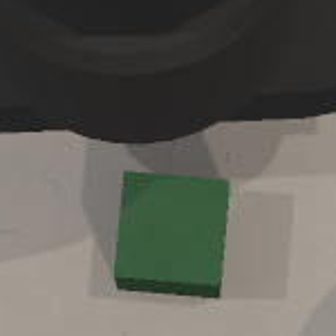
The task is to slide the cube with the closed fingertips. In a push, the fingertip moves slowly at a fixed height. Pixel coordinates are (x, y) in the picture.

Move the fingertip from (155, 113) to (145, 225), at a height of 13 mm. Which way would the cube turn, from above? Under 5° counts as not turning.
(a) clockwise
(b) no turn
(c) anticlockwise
c
